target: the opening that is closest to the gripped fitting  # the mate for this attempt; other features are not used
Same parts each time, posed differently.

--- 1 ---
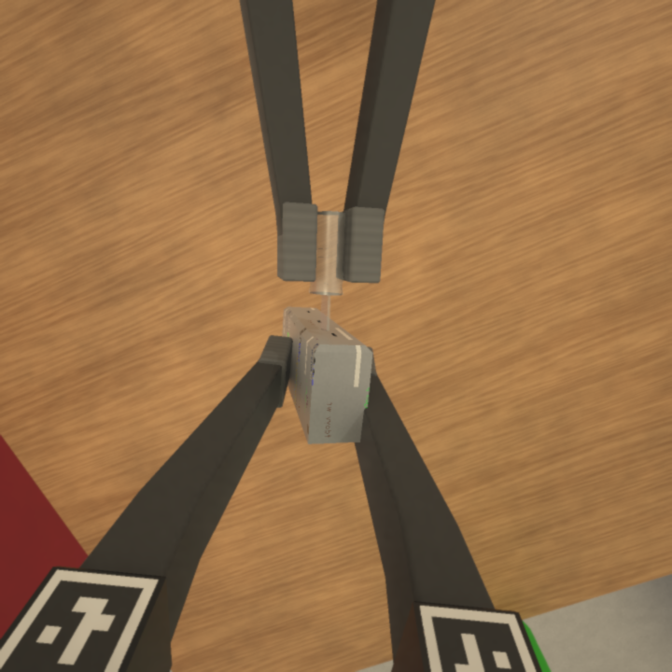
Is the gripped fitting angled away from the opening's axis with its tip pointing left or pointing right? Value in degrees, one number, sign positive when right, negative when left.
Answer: 2.0

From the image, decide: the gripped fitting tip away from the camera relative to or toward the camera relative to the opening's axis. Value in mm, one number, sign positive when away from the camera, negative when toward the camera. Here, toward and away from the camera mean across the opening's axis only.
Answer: -0.7

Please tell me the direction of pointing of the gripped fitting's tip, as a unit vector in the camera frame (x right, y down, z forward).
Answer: [-0.04, 0.98, 0.19]

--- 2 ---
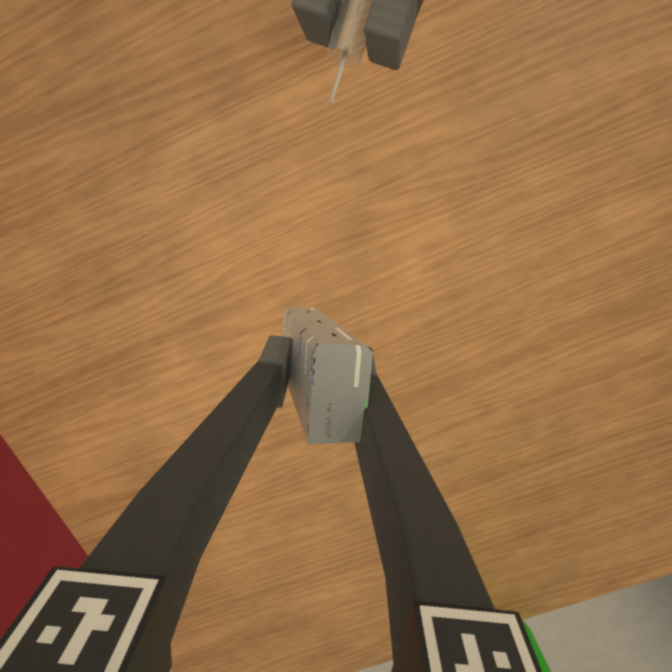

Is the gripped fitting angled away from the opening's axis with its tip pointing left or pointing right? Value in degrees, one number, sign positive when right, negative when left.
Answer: -14.6

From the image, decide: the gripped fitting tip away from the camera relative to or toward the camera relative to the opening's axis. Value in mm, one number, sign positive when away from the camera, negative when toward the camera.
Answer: -1.8

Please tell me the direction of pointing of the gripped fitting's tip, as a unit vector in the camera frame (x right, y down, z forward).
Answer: [-0.33, 0.90, 0.28]

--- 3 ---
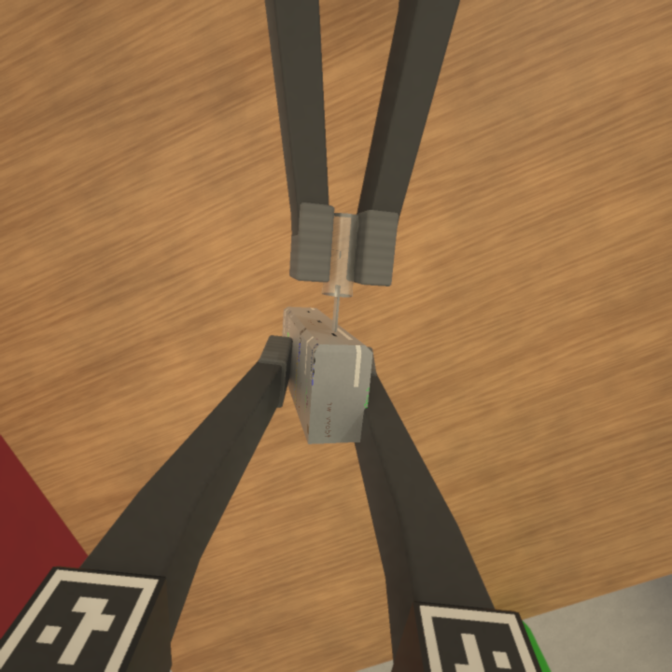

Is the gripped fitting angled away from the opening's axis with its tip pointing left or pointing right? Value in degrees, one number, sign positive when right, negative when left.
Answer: 0.0

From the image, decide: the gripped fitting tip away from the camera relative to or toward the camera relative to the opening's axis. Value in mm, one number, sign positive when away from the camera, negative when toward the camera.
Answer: 0.0

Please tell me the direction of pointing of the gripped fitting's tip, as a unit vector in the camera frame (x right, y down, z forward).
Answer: [-0.08, 0.98, 0.19]

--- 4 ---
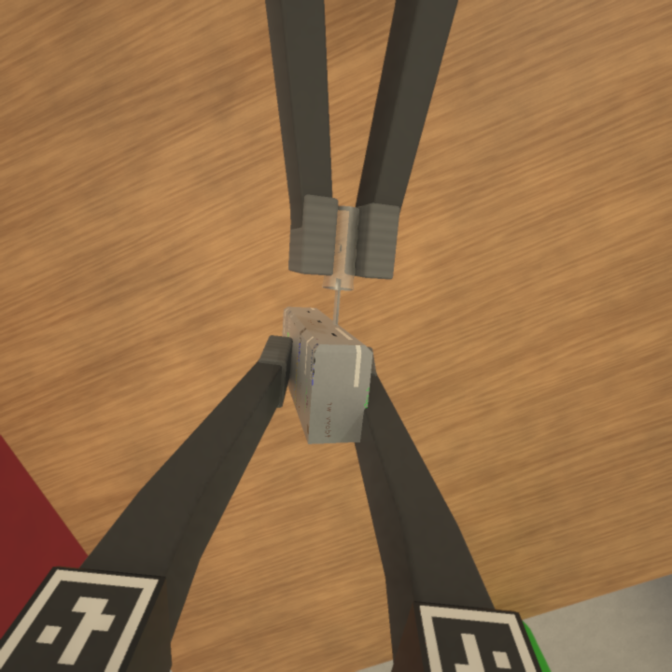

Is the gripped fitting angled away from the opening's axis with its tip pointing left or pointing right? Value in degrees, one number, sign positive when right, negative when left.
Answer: 0.1

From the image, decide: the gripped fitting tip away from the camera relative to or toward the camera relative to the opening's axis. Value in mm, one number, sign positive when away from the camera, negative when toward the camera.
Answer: 0.1

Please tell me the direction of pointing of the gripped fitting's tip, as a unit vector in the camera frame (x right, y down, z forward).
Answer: [-0.07, 0.98, 0.19]

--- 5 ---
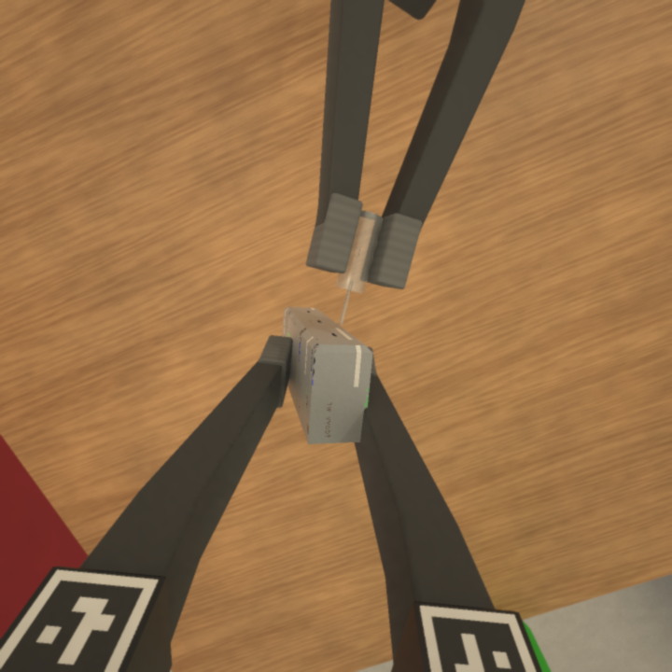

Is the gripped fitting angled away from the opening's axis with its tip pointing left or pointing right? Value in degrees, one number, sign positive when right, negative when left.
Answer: -9.8

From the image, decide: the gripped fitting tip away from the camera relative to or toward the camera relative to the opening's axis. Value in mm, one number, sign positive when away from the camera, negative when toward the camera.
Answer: 2.5

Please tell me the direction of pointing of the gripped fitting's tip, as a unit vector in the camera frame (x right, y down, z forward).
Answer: [-0.25, 0.96, 0.11]

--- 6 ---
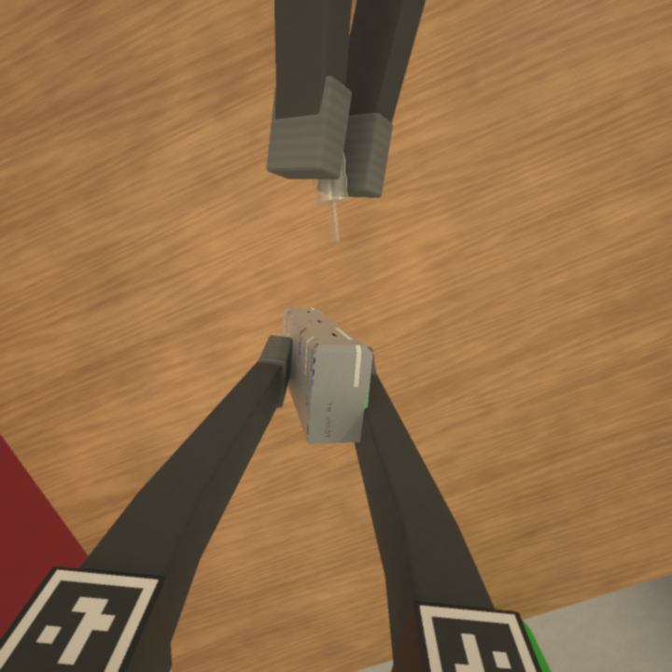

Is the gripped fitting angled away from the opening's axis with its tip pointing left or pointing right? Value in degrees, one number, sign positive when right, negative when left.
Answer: 9.8

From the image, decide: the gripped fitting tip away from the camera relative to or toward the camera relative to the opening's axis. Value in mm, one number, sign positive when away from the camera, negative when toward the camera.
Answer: -2.5

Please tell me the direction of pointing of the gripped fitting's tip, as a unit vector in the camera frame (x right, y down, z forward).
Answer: [0.09, 0.97, 0.22]

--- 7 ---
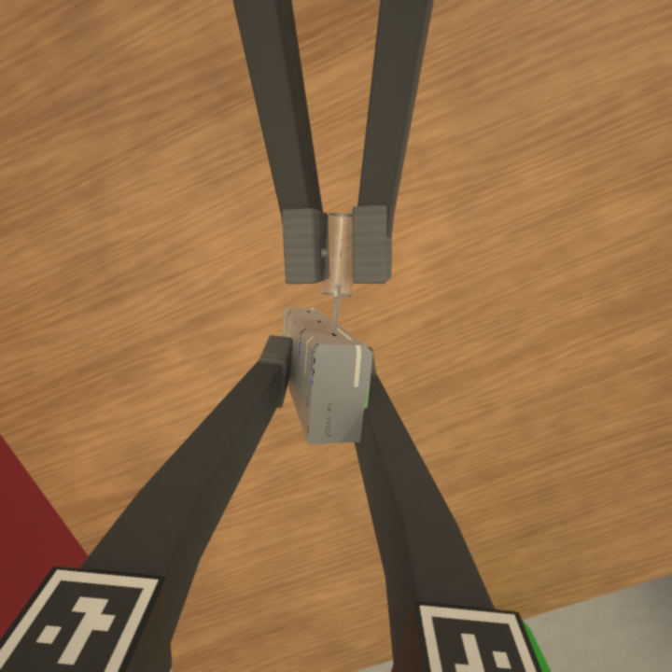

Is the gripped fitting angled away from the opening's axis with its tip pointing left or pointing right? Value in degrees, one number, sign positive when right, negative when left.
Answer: -0.2

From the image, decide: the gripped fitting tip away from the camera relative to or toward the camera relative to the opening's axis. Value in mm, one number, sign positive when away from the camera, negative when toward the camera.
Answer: 0.1

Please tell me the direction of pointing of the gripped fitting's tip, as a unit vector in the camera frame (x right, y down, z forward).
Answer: [-0.08, 0.98, 0.19]

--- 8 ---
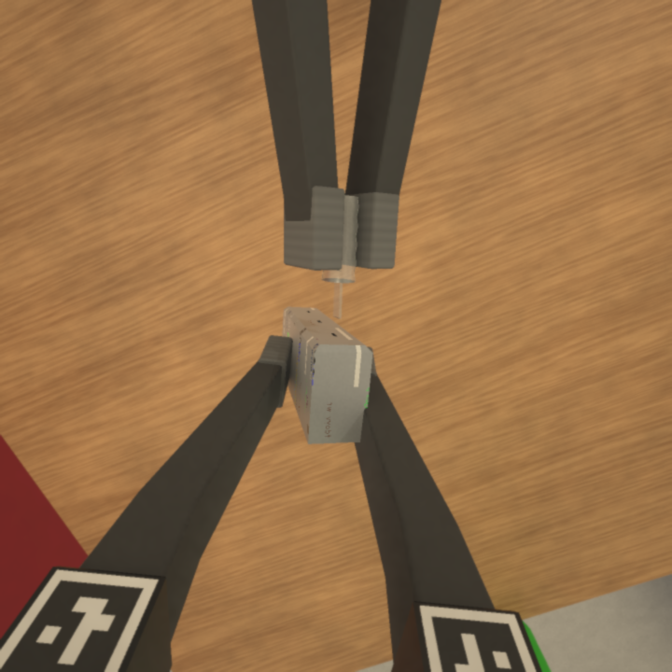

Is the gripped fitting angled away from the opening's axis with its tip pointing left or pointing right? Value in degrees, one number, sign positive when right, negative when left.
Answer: 2.4

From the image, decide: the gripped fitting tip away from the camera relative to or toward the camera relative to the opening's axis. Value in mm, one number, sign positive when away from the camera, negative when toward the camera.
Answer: -1.8

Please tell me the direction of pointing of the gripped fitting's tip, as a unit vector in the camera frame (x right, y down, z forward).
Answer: [-0.03, 0.97, 0.25]
